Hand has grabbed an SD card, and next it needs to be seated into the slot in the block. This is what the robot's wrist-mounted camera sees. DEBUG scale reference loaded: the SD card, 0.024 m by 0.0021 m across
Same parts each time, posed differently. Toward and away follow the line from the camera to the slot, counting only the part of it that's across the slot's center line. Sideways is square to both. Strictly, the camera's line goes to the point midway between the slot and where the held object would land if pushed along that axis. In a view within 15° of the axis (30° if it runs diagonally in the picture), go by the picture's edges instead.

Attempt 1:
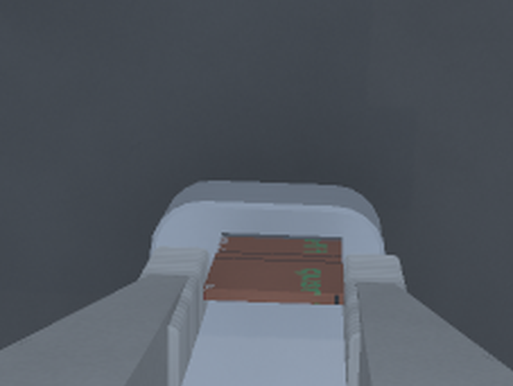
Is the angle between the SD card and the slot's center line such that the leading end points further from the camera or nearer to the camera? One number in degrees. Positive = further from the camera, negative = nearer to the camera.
0
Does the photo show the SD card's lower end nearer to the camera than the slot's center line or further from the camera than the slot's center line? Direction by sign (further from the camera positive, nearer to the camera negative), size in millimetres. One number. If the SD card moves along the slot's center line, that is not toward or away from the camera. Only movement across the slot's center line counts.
0.0
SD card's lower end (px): (281, 243)

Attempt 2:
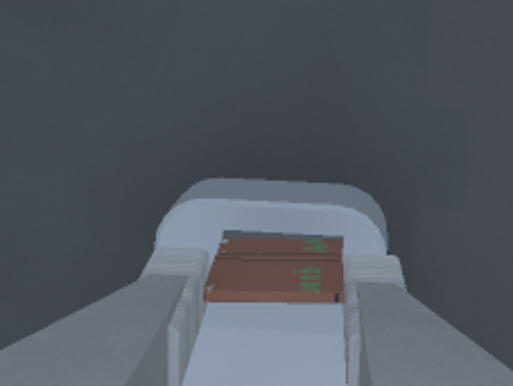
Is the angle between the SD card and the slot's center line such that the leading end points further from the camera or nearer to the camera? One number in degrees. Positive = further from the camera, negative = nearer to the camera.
1
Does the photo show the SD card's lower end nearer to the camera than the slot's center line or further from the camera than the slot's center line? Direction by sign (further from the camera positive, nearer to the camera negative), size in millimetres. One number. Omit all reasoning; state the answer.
0.1
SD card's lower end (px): (281, 243)

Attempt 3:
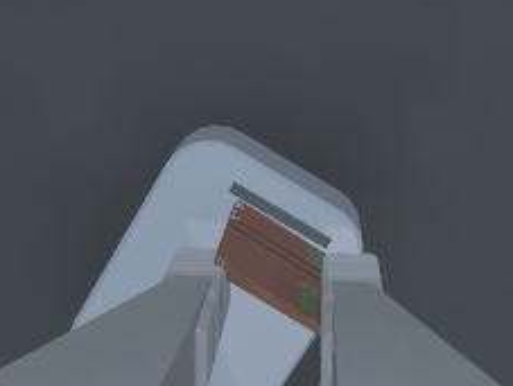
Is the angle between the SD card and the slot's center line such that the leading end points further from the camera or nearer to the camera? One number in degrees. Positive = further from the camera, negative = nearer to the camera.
-5
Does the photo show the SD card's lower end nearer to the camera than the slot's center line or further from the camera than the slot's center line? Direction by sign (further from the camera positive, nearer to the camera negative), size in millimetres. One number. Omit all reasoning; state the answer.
-0.8
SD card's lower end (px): (286, 234)

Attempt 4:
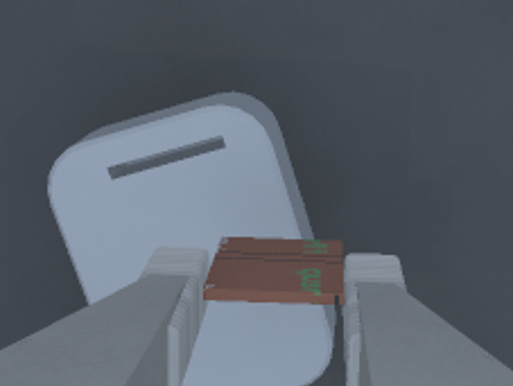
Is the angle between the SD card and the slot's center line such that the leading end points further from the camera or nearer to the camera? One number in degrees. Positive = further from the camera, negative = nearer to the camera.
1
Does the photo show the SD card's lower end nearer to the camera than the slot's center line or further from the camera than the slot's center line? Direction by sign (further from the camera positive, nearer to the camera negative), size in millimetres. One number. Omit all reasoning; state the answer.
2.3
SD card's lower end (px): (281, 243)

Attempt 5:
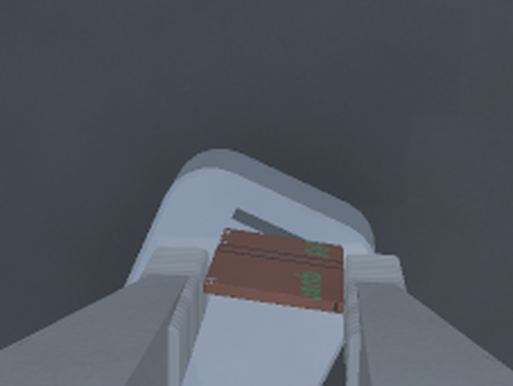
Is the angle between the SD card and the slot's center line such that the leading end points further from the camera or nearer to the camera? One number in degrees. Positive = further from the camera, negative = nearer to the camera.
0
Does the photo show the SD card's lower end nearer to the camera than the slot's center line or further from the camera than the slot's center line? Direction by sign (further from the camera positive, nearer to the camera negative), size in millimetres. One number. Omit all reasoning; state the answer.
-1.6
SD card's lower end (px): (282, 241)

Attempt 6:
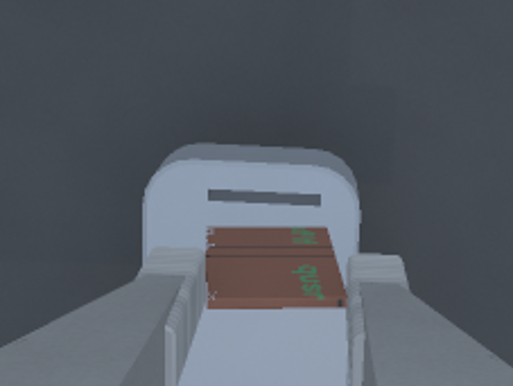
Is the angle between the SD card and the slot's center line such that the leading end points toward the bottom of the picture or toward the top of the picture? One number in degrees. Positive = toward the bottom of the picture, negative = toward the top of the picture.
-7
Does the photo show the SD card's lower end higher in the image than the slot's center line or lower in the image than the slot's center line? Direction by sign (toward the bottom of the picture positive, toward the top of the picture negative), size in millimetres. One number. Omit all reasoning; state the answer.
1.8
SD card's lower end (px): (266, 230)

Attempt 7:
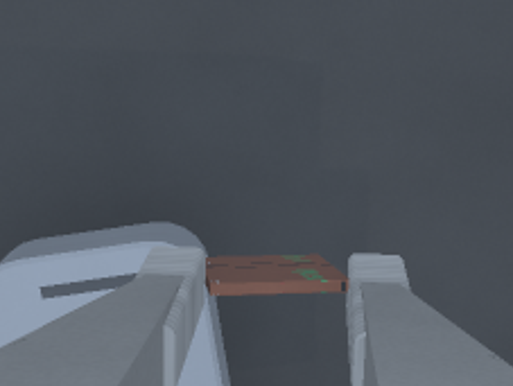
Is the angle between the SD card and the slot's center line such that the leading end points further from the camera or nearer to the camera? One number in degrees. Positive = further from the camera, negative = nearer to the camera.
8
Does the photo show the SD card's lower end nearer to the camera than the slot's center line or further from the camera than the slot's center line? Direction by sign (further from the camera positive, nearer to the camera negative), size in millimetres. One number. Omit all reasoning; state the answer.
-16.5
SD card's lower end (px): (258, 260)

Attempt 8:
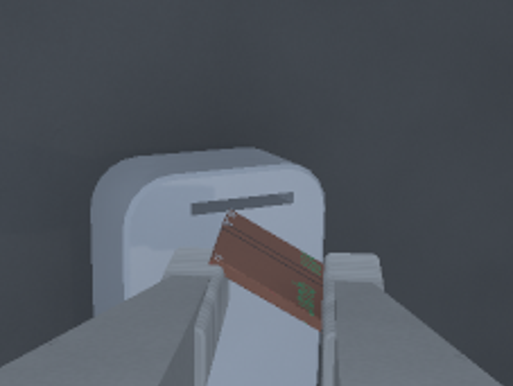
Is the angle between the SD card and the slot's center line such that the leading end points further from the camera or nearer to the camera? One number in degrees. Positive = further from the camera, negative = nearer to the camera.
29
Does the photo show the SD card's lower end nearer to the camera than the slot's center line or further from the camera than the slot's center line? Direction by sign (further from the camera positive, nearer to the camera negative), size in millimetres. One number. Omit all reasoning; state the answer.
2.2
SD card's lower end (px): (279, 243)
